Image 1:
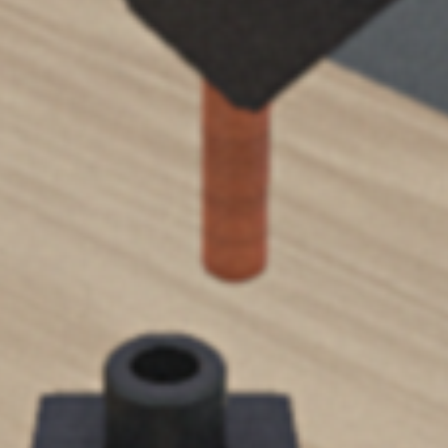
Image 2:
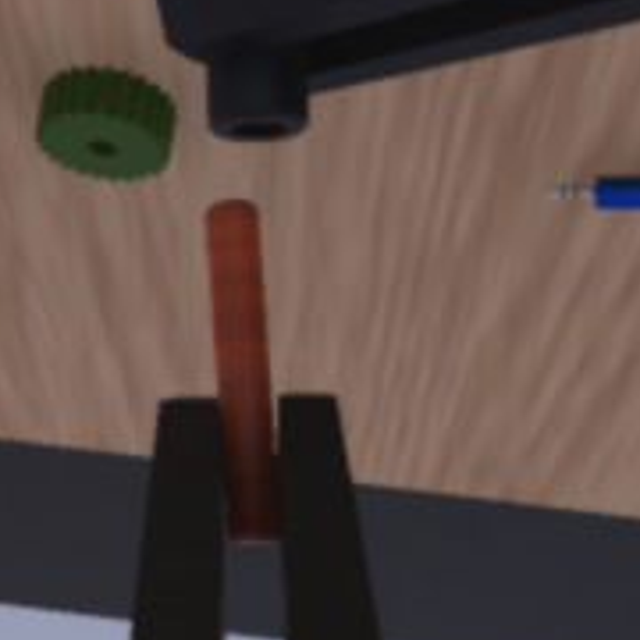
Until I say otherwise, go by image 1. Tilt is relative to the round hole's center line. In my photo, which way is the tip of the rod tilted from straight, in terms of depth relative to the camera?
Away from the camera
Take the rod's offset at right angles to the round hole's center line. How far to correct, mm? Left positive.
4.5 mm
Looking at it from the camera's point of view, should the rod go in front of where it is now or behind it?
front
